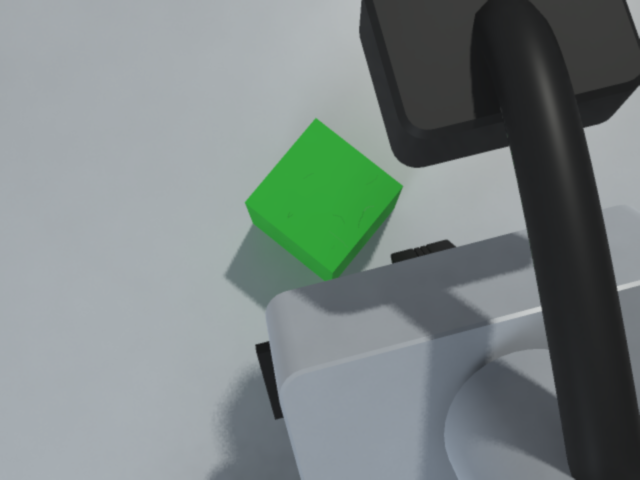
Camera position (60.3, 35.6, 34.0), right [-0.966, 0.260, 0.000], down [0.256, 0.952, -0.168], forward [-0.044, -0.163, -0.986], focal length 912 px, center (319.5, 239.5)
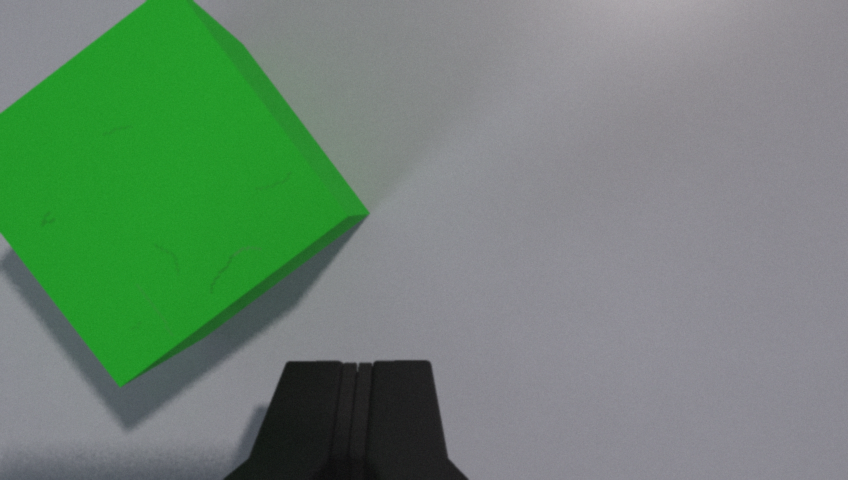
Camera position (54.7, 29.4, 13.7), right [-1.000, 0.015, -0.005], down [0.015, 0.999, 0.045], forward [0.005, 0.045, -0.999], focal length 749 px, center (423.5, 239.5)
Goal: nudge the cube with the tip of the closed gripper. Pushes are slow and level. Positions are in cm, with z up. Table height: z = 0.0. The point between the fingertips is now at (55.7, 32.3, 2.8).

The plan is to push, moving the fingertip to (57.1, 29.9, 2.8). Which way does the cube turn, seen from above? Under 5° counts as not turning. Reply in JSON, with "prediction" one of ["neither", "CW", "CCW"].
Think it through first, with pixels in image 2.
The push goes from (360, 398) to (261, 236).
In image 2, it goes mostly up.
The center of mass is at (191, 190). Projected to the push's height, it's at (171, 188).
The push's line passes right of the center of mass.
Pushing up, right of the center of mass, turns it counterclockwise.
Answer: {"prediction": "CCW"}

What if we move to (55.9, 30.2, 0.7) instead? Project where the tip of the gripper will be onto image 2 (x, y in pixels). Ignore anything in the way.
(359, 252)

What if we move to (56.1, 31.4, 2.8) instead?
(331, 340)

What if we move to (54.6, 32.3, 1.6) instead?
(432, 378)

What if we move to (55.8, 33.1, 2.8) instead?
(355, 457)
